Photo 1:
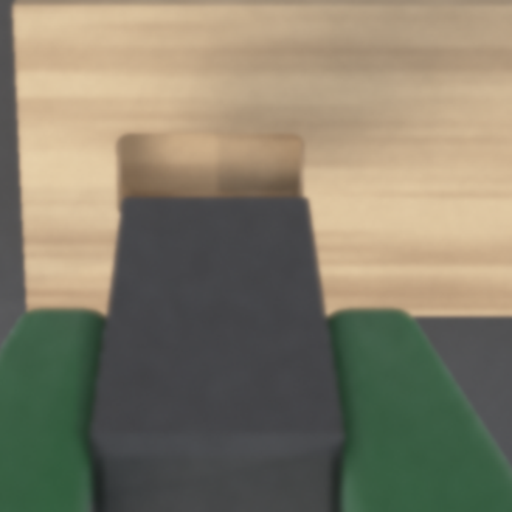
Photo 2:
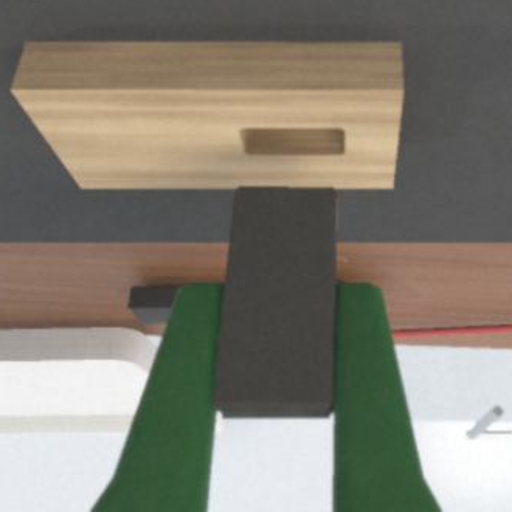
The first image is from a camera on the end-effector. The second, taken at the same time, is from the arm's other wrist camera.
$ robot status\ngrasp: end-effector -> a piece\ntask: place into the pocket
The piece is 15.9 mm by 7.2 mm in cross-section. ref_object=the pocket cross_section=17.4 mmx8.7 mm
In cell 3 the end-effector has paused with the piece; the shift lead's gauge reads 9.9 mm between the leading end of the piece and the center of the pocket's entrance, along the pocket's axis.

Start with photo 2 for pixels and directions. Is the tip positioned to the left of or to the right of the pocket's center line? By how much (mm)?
0 mm

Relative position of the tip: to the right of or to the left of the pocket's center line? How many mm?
0 mm

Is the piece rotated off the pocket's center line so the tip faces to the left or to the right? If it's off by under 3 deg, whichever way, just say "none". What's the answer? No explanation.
none
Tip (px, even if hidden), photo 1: (215, 229)
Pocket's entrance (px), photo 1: (210, 176)
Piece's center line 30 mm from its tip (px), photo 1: (217, 456)
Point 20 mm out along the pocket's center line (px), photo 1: (209, 291)
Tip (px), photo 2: (287, 194)
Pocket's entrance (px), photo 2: (293, 141)
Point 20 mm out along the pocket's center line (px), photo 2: (287, 253)
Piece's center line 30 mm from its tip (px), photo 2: (275, 388)
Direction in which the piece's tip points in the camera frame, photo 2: [0.00, -0.85, 0.53]
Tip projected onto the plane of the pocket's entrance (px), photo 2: (290, 141)
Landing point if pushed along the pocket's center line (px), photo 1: (215, 177)

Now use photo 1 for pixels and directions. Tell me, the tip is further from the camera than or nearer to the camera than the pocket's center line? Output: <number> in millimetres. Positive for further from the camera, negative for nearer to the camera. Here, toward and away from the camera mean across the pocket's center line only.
0
